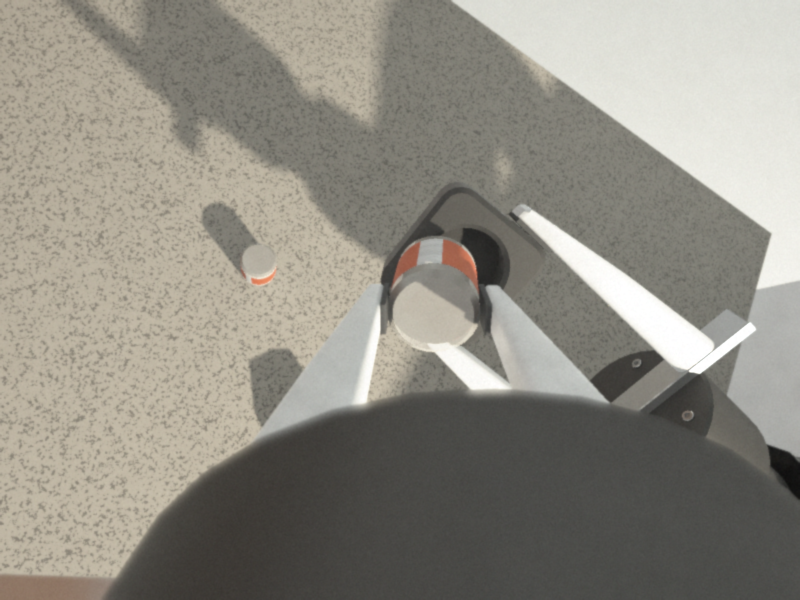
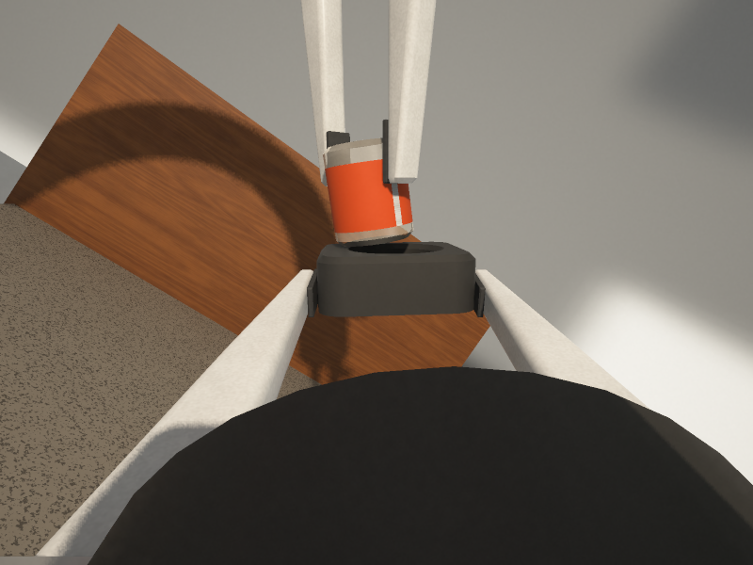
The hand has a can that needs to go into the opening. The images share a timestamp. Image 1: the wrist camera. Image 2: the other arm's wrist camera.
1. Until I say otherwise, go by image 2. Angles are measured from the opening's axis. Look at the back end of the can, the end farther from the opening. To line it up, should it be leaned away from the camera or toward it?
Away
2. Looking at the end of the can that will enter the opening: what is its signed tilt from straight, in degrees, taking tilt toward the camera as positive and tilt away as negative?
-2°
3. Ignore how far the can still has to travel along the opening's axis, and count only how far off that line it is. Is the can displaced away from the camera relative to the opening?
Yes
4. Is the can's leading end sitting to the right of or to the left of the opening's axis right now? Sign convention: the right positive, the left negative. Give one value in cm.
-0.73
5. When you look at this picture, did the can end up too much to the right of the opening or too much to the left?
left
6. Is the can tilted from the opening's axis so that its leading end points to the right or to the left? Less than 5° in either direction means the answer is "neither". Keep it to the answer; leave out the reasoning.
right
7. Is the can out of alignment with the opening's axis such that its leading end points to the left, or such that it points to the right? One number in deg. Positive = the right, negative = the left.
7
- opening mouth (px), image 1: (464, 269)
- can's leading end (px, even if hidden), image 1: (436, 271)
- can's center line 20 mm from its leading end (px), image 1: (434, 294)
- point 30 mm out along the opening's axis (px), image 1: (472, 296)
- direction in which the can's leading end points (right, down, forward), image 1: [0.10, -0.44, 0.89]
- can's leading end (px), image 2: (375, 240)
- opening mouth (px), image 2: (395, 248)
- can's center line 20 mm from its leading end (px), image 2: (367, 185)
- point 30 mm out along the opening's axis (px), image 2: (395, 159)
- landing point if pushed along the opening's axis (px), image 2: (375, 246)
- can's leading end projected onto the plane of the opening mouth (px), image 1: (436, 269)
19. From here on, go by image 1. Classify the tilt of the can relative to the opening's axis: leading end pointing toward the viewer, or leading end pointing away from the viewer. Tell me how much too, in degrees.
5° toward
